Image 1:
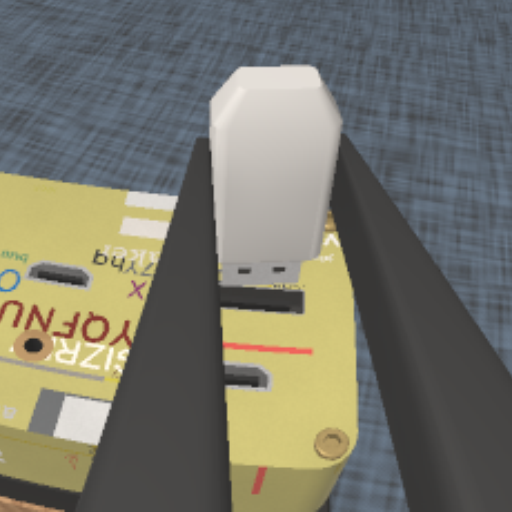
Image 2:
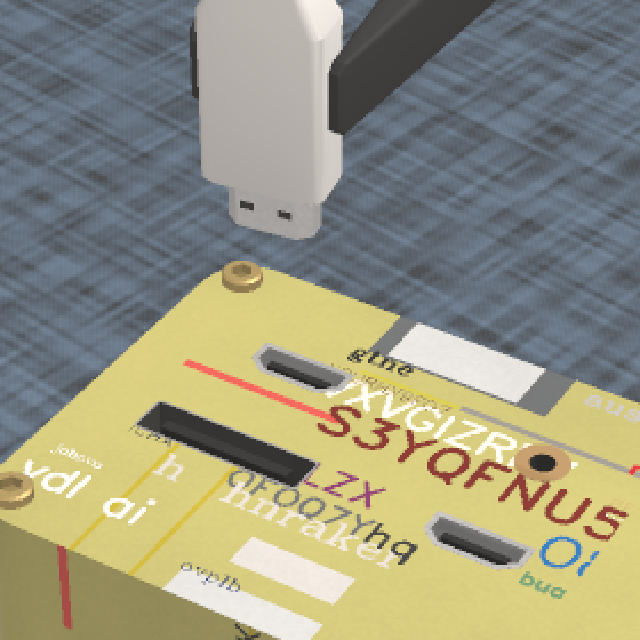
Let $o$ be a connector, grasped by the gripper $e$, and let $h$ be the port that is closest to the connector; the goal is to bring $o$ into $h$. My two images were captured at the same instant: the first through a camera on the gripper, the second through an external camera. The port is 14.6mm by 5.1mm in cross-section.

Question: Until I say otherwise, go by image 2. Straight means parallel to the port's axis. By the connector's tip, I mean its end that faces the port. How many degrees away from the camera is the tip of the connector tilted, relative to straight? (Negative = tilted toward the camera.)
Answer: 2.9°
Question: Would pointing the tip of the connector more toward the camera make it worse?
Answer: No
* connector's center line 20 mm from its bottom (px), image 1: x=267, y=197
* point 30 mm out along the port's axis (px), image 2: x=300, y=214
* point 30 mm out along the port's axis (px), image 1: x=244, y=292
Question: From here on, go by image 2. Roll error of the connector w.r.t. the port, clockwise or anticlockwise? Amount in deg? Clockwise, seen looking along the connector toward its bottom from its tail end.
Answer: anticlockwise, 8.4°
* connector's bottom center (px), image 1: x=258, y=276
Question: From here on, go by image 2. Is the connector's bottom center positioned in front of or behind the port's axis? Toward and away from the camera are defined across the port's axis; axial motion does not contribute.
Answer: in front
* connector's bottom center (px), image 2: x=272, y=224
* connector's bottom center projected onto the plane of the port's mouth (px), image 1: x=246, y=359
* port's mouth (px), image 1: x=233, y=375
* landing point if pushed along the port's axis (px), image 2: x=272, y=379
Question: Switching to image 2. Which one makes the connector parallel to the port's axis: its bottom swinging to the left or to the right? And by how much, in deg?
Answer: left, 0.8°
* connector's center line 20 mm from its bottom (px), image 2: x=270, y=114
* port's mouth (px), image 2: x=299, y=370
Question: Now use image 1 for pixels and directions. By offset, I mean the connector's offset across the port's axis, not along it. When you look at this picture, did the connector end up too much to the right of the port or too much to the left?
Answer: right
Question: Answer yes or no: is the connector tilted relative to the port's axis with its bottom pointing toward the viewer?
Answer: yes
